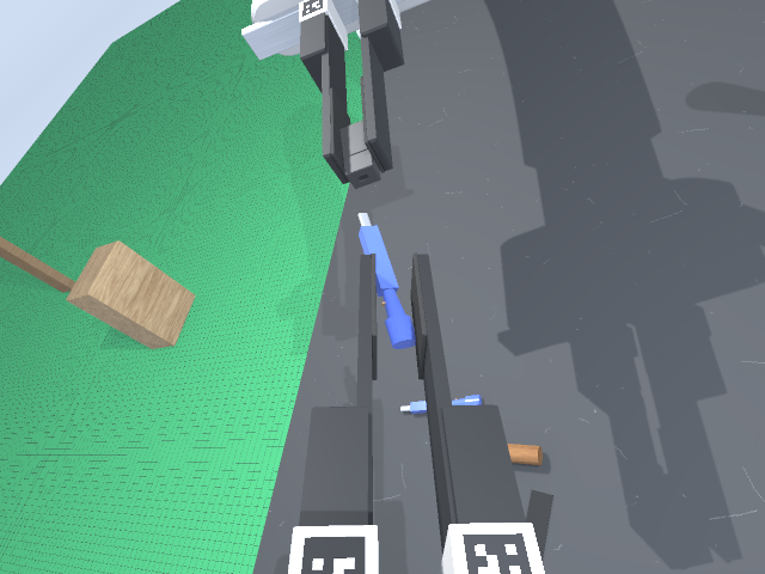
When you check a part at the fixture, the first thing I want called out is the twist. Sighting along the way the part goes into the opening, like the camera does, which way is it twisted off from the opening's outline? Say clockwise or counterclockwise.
clockwise
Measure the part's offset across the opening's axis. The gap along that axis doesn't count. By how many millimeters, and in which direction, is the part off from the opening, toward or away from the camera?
3.2 mm toward the camera
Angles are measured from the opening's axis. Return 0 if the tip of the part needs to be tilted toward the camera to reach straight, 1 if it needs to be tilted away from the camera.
0
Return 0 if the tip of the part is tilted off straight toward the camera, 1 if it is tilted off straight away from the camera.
1
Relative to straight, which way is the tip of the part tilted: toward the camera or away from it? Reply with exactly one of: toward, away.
away
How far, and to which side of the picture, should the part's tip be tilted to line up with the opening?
8° to the right
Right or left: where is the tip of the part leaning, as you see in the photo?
left
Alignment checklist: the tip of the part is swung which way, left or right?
left
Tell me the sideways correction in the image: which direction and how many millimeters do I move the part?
Right, 2.4 mm
